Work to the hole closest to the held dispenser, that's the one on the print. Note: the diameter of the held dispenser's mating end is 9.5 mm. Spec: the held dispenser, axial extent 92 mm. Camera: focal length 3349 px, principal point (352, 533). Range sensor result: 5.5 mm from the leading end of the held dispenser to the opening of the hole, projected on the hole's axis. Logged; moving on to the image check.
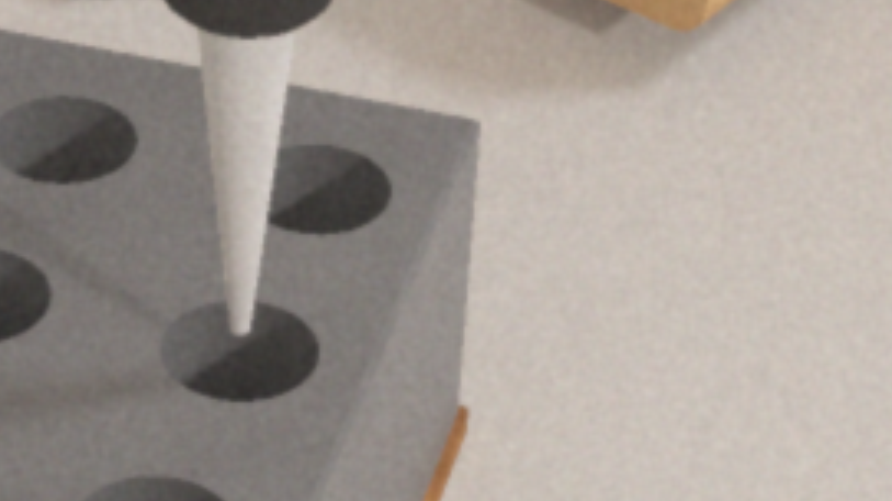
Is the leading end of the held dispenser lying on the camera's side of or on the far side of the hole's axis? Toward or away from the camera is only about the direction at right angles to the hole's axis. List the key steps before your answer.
Tip at (239, 328), hole at (239, 350)
Gap along the axis ≈ 5.5 mm
Pushed straight in, it lands at (238, 372)
Its miss has a component of 22.6 px towards the camera
Scale that way ≈ 6.47 px/mm
Offset = 22.6 / 6.47 = 3.5 mm
=> camera's side
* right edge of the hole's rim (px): (319, 352)
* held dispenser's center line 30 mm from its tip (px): (245, 72)
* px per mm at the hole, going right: 10.1
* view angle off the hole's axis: 51°
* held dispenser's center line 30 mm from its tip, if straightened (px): (245, 72)
